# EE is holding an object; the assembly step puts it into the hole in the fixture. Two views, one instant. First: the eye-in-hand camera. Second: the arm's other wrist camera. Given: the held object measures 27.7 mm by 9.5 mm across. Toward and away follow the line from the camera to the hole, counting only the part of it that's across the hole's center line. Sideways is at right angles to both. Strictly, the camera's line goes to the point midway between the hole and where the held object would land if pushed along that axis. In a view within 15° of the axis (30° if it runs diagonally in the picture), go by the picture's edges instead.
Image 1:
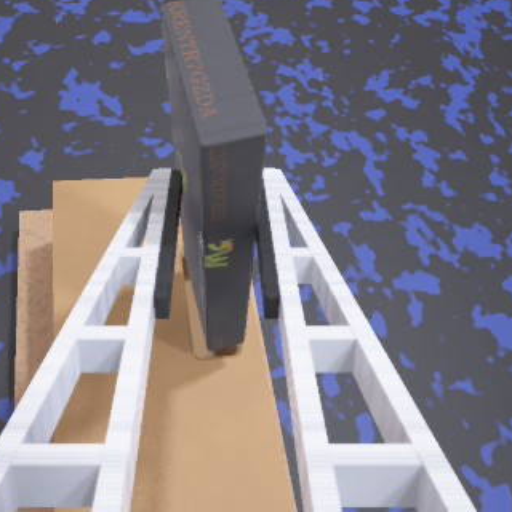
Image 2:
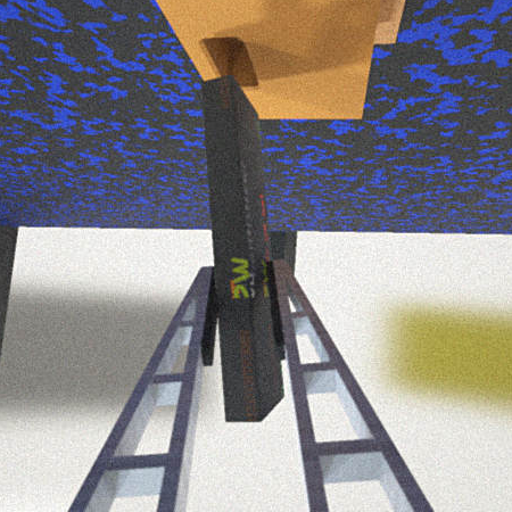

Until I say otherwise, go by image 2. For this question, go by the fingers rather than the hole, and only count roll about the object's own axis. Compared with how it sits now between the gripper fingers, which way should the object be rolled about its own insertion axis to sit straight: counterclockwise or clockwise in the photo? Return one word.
clockwise

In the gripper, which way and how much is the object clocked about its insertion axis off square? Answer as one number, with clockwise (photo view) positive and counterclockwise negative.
-14°

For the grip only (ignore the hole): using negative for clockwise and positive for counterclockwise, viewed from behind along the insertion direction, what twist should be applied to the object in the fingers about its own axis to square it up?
-14°

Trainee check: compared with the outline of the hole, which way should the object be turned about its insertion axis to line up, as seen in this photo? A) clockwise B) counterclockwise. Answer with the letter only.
A

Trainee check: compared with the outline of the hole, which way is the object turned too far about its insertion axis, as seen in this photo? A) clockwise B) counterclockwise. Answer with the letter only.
B

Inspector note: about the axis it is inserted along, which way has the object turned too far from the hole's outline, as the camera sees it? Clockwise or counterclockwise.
counterclockwise

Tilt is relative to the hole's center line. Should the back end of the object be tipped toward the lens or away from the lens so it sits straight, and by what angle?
Away from the lens, 3°

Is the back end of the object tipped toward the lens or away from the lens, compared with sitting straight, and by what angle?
Toward the lens, 3°

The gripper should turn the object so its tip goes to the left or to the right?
So the tip goes to the right.

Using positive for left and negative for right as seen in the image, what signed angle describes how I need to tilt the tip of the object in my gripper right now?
-9°

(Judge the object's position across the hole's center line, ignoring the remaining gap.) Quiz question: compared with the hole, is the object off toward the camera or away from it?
Toward it

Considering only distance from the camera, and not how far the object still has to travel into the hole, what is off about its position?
It is too close to the camera

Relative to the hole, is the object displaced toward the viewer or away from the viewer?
Toward the viewer
